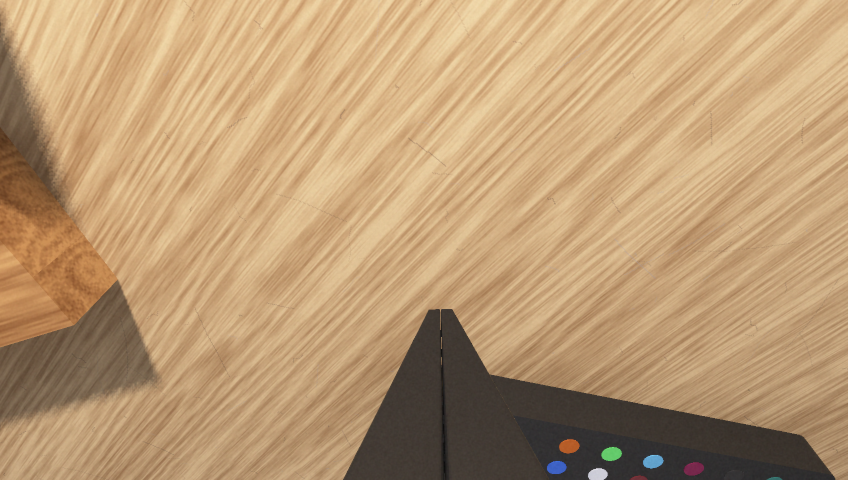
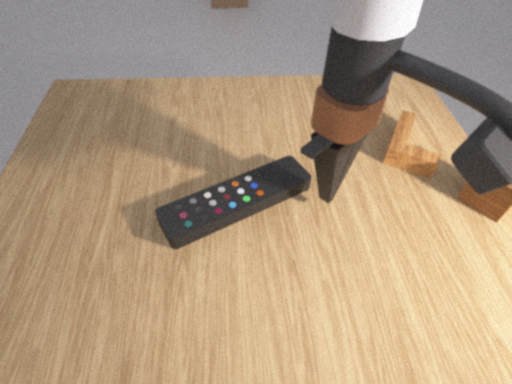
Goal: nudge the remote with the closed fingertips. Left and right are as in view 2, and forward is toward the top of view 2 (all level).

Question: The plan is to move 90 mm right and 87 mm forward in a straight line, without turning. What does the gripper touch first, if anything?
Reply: The L-shaped wooden piece
